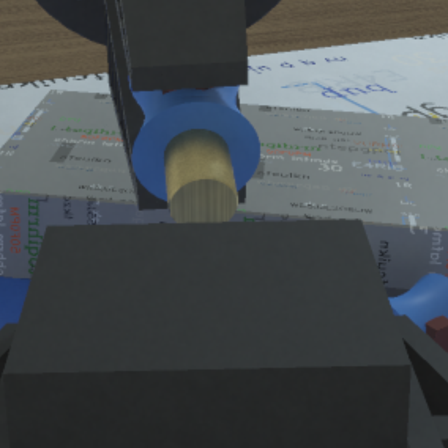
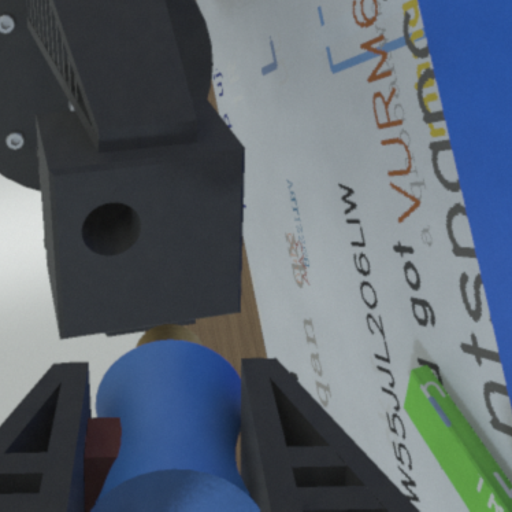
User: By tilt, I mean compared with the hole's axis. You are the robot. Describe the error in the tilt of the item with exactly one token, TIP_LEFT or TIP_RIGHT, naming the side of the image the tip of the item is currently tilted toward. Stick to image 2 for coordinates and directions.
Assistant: TIP_RIGHT
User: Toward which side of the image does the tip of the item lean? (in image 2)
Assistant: Right
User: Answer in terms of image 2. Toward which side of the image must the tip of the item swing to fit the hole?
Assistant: Left
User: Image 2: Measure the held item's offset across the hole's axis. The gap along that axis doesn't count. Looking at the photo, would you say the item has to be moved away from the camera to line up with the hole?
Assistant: No
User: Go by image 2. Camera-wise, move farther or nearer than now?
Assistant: Nearer
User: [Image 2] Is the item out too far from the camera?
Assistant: Yes
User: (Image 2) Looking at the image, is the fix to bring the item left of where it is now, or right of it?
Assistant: The fix is to bring it left.
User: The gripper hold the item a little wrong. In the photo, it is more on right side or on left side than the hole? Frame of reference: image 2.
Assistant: Right side
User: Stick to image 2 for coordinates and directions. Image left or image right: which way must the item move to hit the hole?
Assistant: Image left
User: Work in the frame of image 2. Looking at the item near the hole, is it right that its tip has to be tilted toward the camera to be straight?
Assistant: Yes
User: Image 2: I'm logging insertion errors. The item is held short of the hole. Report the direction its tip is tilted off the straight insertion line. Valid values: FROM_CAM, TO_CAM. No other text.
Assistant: FROM_CAM
